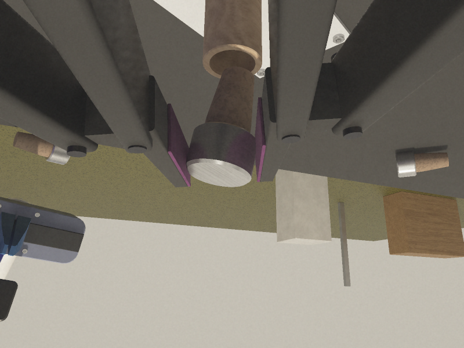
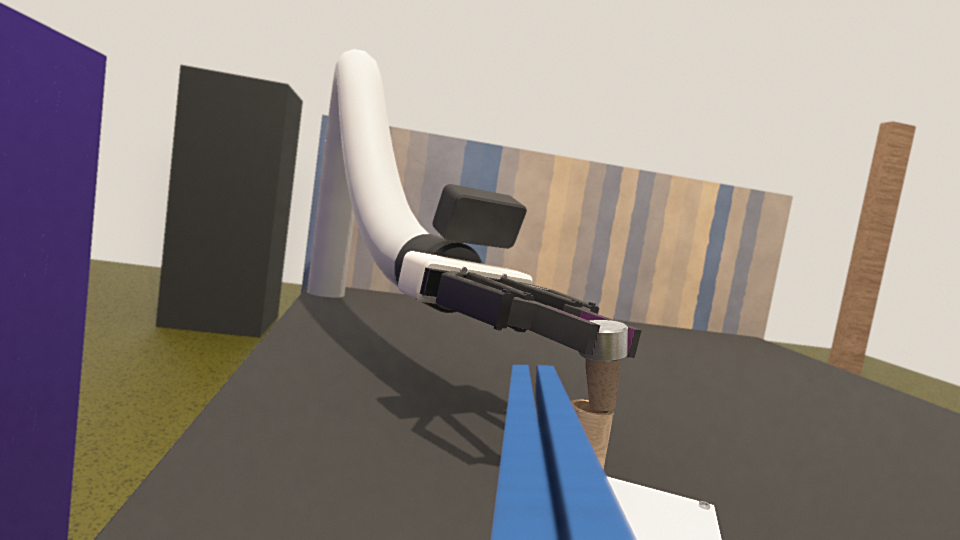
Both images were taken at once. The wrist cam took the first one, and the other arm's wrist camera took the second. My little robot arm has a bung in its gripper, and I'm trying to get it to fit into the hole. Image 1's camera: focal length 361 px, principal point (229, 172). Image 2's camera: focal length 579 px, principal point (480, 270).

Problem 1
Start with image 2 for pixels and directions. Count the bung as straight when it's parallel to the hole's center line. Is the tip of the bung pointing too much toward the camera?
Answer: No
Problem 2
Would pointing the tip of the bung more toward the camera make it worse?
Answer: No
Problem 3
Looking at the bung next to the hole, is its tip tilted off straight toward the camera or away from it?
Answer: Its tip is tilted off away from the camera.
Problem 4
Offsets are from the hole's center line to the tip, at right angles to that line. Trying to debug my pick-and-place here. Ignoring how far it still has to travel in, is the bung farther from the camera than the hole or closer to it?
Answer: Closer
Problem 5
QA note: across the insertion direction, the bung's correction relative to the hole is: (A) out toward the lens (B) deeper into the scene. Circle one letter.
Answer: B
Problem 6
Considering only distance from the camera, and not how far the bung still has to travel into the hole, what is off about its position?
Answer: It is too close to the camera
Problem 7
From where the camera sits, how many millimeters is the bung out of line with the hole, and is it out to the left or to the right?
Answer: 5 mm, to the right
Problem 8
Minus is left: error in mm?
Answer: 5 mm
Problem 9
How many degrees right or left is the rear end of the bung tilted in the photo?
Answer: 9° left.
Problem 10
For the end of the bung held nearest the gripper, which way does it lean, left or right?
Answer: left
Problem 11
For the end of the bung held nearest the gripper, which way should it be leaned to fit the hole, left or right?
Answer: right
